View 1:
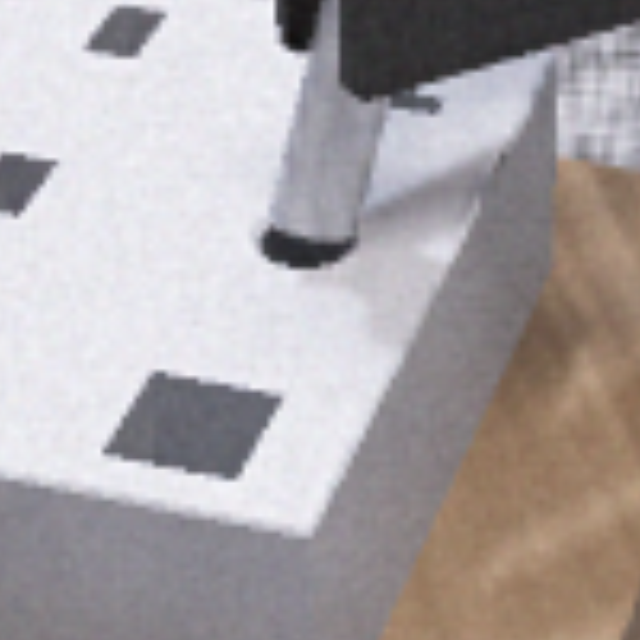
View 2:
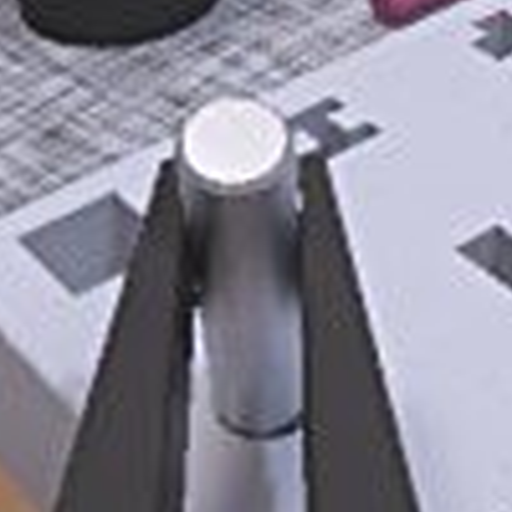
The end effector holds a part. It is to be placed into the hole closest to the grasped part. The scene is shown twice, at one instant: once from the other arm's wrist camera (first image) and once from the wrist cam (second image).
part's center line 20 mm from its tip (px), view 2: (248, 286)
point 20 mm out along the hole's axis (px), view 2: (251, 242)
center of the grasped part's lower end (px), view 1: (311, 227)
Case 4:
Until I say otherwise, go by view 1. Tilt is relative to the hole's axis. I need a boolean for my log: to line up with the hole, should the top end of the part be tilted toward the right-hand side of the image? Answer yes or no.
no
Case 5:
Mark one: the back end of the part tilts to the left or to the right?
right
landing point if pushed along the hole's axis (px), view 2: (260, 402)
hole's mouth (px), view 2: (266, 399)
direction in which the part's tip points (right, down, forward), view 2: [0.01, 0.56, 0.83]
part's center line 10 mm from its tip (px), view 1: (333, 139)
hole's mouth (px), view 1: (305, 236)
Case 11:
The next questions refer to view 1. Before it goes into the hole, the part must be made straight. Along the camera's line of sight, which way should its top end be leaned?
Toward the camera
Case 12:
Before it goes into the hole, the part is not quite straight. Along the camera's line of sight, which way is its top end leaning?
Away from the camera
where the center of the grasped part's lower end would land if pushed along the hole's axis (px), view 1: (311, 238)
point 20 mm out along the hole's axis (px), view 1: (302, 72)
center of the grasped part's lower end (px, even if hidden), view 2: (259, 392)
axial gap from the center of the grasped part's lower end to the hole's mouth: 1.4 mm
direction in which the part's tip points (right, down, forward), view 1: [-0.27, 0.90, 0.35]
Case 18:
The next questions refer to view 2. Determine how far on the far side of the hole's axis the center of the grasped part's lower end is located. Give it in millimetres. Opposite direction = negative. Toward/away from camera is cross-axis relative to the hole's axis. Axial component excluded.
-0.3
